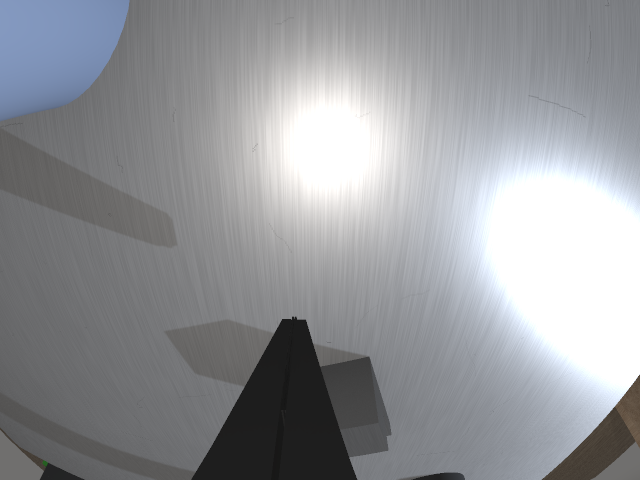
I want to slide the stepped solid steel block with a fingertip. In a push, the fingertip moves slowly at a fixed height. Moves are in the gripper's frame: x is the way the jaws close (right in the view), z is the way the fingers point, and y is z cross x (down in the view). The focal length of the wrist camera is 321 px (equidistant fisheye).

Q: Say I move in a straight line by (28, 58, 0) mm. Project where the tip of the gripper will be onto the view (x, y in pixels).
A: (359, 416)

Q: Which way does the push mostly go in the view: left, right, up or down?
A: down

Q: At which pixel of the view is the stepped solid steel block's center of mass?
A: (348, 413)

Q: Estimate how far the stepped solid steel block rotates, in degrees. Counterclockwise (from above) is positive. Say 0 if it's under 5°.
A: -13

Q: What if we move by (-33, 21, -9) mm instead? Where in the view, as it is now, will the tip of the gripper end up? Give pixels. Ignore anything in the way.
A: (215, 381)

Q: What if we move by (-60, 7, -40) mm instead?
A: (113, 411)

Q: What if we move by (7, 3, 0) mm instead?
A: (314, 338)
